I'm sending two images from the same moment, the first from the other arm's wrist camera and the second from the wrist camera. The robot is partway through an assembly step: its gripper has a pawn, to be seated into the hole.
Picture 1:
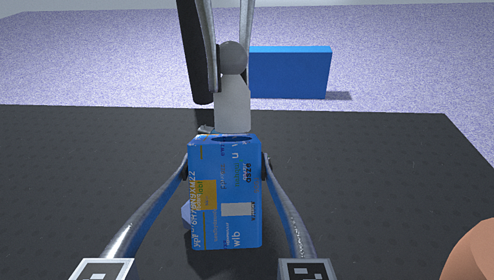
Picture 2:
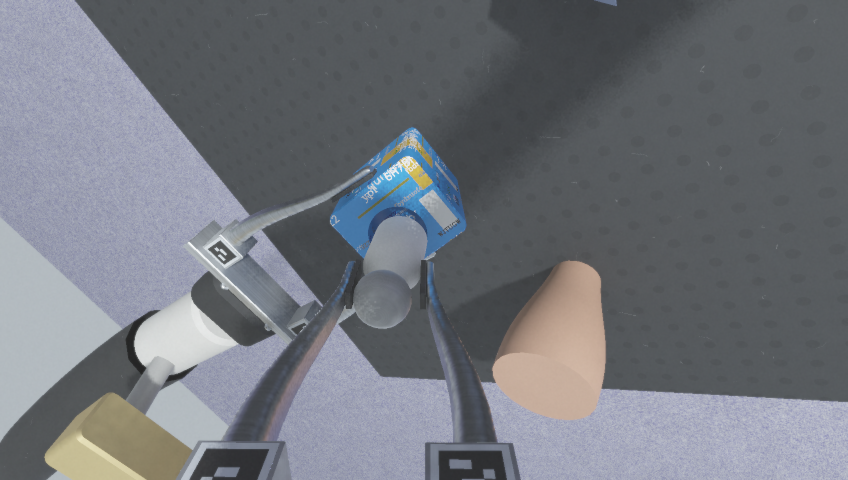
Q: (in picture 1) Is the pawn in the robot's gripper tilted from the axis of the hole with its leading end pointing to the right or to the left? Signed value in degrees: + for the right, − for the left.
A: 0
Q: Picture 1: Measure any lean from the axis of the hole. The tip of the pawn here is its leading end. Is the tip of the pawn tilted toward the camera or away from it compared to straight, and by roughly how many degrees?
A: Away from the camera, 7°
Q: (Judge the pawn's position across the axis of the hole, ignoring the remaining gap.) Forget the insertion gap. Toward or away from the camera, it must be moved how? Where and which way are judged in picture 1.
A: Toward the camera
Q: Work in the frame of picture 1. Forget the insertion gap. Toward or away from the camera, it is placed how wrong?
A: Too far away from the camera
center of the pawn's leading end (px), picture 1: (232, 129)
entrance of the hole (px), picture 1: (231, 138)
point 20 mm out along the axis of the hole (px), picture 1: (230, 107)
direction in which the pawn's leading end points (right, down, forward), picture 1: [0.01, 0.96, 0.26]
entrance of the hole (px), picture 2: (397, 234)
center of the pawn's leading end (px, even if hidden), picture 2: (401, 239)
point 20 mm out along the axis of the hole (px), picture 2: (394, 254)
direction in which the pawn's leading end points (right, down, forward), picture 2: [0.11, -0.48, 0.87]
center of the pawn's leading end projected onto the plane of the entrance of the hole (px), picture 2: (401, 234)
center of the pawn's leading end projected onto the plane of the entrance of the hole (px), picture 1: (233, 138)
